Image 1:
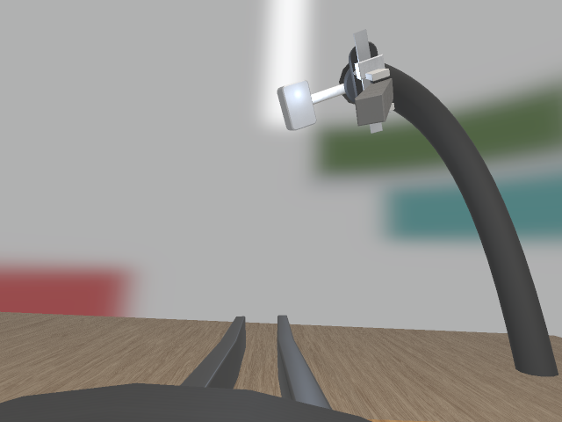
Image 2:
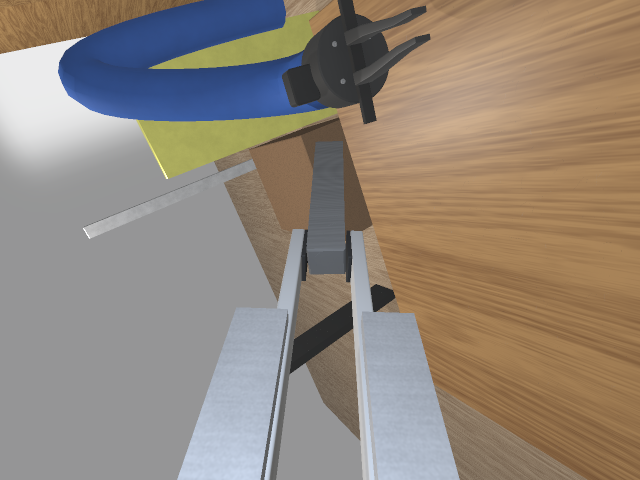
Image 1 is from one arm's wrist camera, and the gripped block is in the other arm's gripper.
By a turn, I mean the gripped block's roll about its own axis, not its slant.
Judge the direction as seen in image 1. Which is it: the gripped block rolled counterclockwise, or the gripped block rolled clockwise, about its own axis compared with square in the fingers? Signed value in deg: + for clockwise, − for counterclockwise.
+4
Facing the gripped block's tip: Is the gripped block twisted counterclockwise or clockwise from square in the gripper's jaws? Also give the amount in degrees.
Clockwise, 4°
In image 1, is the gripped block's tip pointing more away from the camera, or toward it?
Toward
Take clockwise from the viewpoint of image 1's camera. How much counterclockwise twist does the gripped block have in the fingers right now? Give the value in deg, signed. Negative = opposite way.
-4
